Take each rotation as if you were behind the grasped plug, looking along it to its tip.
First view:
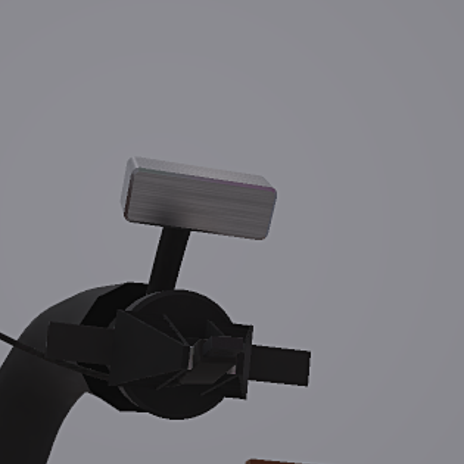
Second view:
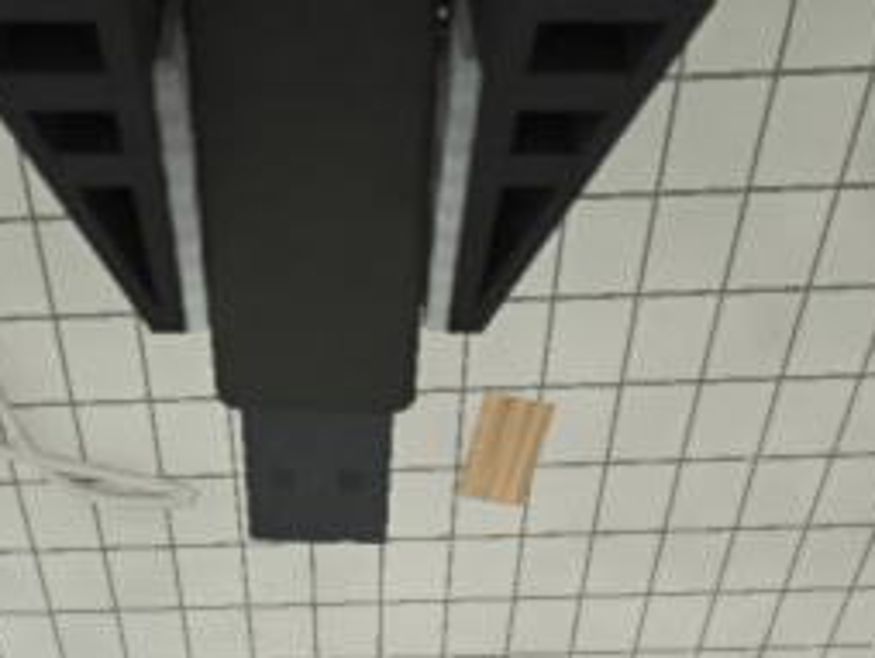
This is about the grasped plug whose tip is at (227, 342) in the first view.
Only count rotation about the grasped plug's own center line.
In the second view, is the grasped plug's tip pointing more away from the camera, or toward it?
away
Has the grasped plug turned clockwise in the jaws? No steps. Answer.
yes
